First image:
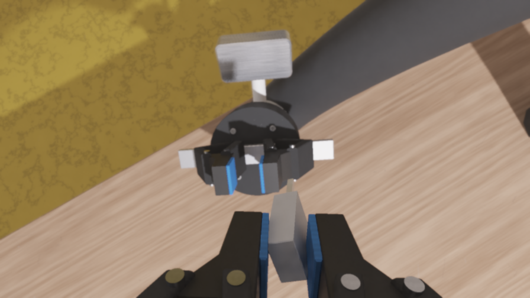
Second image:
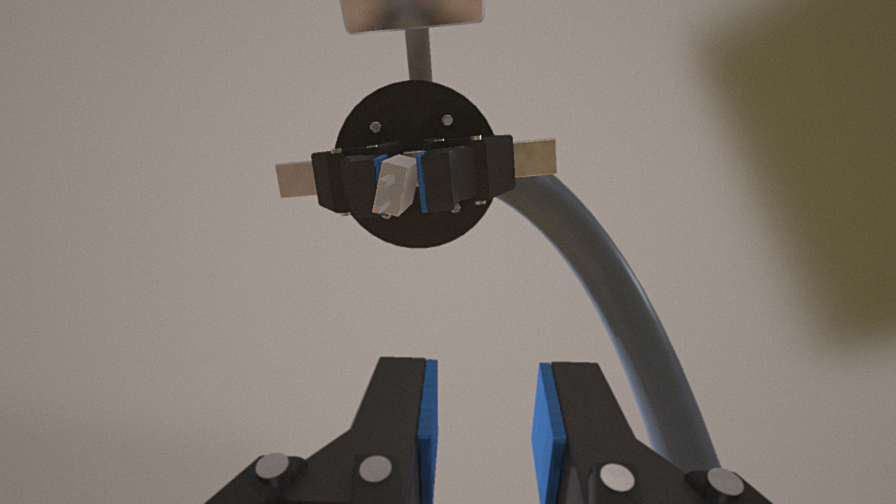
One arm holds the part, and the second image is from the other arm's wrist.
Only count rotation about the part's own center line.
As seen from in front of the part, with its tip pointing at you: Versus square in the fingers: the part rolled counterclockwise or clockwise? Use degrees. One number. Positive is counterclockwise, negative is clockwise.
-19
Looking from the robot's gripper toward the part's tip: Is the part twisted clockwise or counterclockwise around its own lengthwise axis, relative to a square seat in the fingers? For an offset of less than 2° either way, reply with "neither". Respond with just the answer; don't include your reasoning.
counterclockwise
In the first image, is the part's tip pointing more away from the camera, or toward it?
away
